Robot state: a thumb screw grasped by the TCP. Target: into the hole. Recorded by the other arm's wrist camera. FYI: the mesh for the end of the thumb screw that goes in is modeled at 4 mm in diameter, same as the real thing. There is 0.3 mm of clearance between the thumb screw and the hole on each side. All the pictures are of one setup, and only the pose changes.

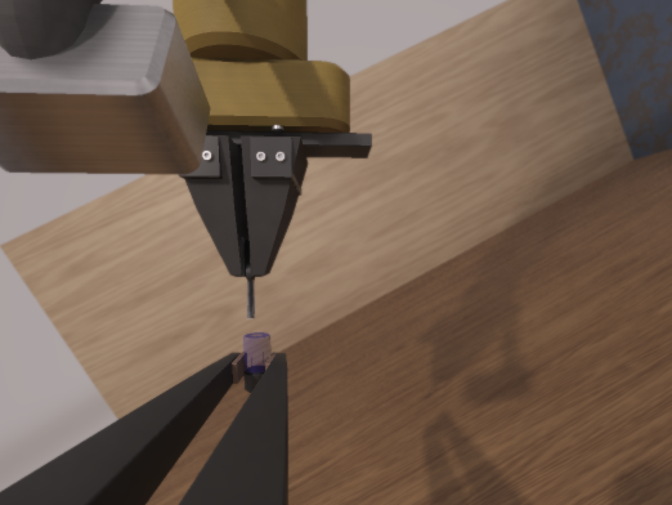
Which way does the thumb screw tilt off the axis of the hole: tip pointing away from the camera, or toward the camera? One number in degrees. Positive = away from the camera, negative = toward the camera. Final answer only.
1

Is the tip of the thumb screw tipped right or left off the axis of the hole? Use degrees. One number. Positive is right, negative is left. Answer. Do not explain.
-1

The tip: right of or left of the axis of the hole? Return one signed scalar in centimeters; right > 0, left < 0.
-0.25
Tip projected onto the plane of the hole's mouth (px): (251, 322)
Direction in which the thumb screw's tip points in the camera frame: [-0.03, 0.99, 0.11]

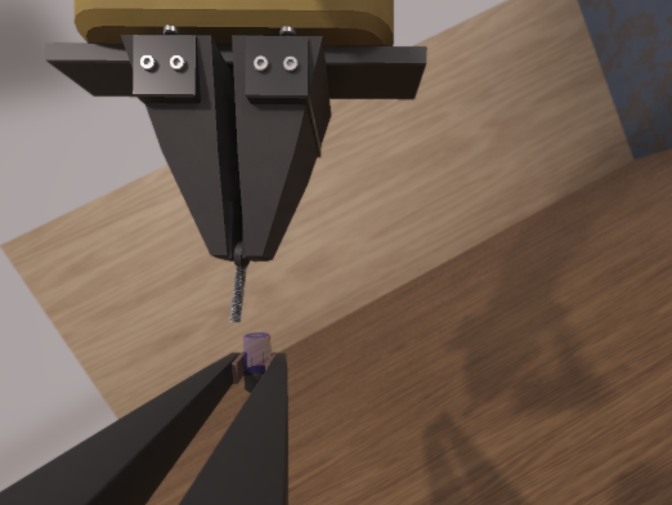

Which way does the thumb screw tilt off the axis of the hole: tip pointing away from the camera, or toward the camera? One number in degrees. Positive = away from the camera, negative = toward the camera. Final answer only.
4

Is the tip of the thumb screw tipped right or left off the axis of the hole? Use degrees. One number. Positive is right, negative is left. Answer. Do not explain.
-8

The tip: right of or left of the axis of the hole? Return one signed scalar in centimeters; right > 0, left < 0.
-0.79
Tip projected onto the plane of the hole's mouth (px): (235, 353)
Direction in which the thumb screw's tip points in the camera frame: [-0.16, 0.98, 0.13]

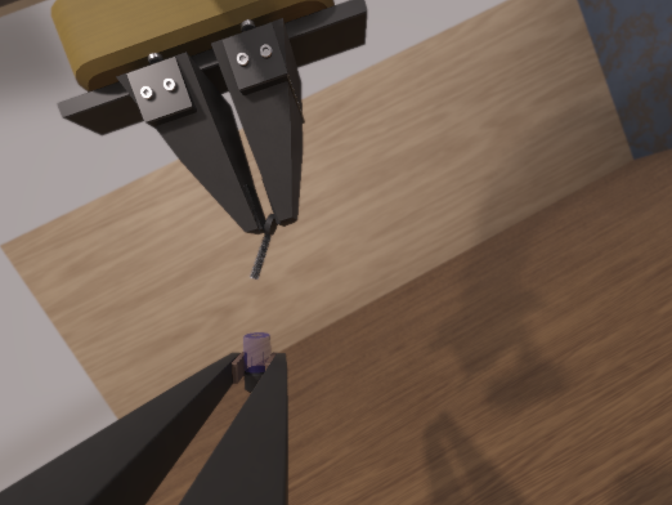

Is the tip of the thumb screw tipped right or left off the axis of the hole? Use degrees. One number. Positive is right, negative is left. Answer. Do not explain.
-18

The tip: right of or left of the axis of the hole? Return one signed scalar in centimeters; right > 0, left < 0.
-0.08
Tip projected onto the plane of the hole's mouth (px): (254, 335)
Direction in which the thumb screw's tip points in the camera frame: [-0.33, 0.94, 0.09]

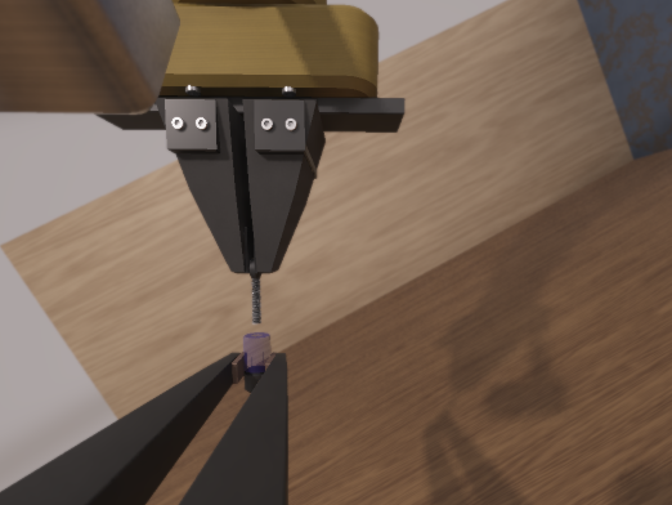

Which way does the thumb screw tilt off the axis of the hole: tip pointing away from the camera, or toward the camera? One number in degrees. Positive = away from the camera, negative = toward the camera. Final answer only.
0

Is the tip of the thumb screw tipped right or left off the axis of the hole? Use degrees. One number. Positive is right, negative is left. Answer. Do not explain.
0

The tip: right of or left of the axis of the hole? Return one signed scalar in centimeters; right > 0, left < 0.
0.00
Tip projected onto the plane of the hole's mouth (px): (257, 335)
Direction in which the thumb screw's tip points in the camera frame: [-0.01, 0.99, 0.11]

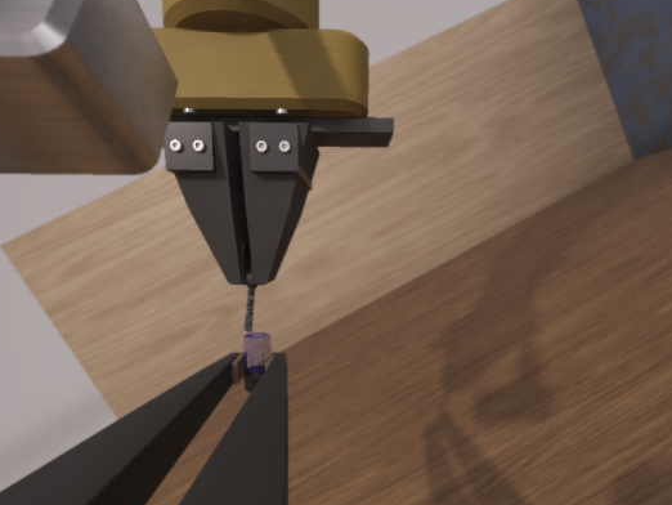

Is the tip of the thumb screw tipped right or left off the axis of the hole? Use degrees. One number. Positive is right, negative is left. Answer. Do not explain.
-6

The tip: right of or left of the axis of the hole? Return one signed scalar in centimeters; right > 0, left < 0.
-0.38
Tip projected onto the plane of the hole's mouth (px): (247, 332)
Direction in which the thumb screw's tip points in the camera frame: [-0.09, 1.00, -0.01]

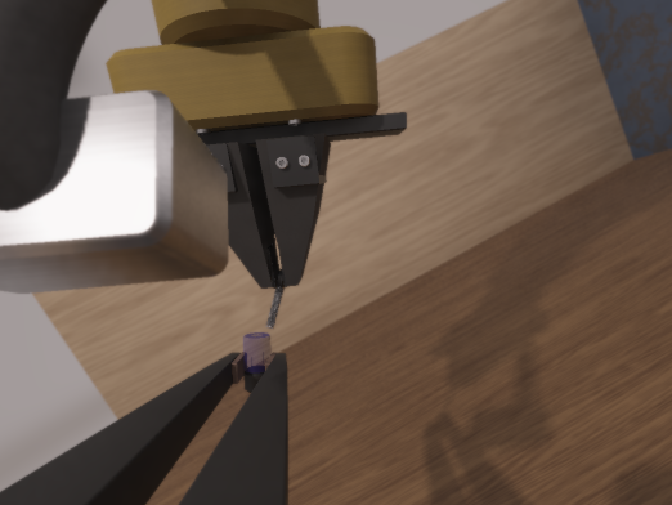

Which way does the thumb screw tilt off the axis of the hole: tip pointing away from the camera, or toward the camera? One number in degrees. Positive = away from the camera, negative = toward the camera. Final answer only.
-19

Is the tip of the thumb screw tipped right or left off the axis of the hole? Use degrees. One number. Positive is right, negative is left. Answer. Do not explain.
-16

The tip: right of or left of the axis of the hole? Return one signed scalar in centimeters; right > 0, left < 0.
0.54
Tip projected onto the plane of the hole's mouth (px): (269, 330)
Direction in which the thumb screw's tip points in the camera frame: [-0.19, 0.94, -0.28]

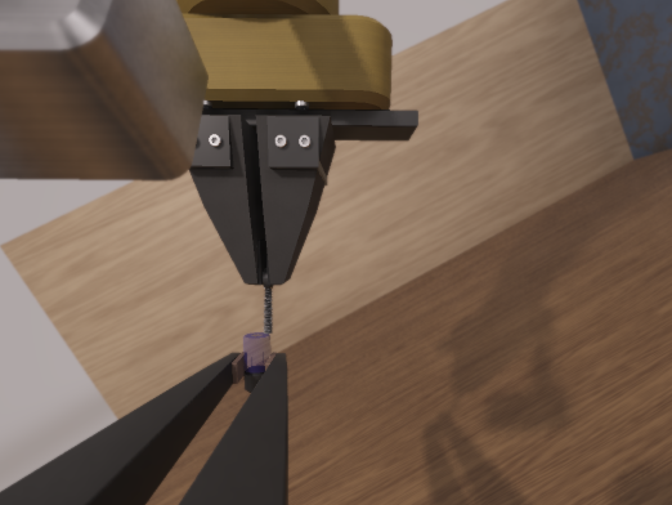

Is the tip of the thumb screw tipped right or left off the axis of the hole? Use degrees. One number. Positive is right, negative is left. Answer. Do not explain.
-1

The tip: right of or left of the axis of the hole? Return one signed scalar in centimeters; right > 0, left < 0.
0.46
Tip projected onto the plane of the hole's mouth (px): (268, 335)
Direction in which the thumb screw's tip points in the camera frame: [-0.01, 1.00, 0.03]

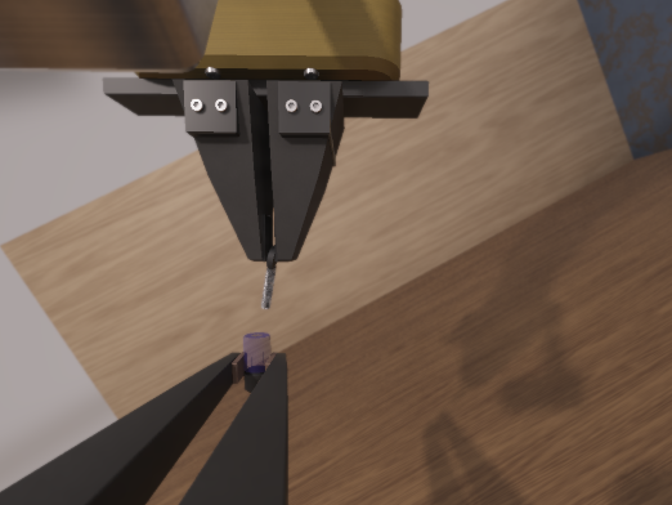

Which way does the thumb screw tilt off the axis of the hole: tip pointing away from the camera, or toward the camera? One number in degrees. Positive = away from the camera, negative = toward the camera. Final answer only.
19

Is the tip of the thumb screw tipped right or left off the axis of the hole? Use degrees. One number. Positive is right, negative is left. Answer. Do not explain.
-8

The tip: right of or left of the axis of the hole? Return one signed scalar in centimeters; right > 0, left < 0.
0.37
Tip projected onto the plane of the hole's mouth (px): (265, 333)
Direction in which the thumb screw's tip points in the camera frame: [-0.23, 0.90, 0.38]
